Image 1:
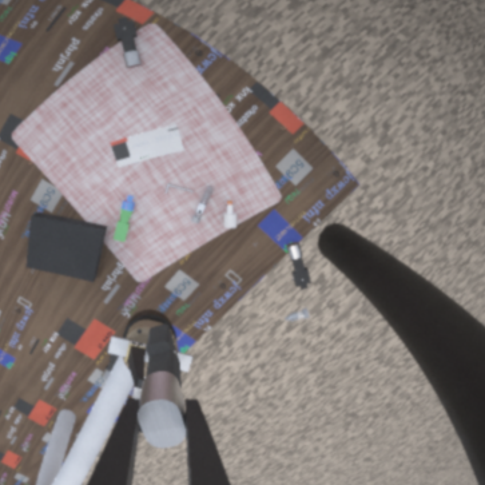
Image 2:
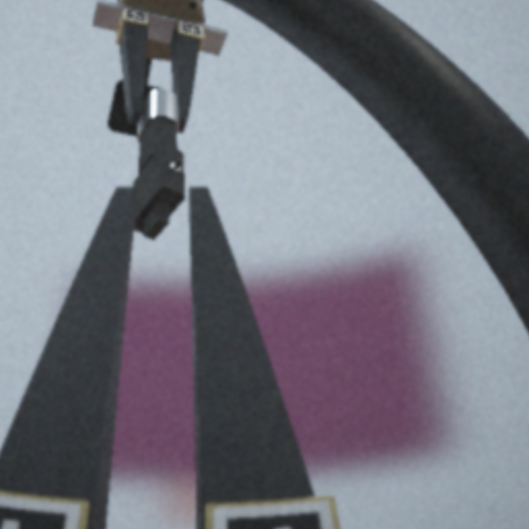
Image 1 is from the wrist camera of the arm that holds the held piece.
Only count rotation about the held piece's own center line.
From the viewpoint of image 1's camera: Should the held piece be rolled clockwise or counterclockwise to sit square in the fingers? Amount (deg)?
15.9 deg clockwise

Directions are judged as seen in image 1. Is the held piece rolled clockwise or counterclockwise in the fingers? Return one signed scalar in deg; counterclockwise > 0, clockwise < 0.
15.9
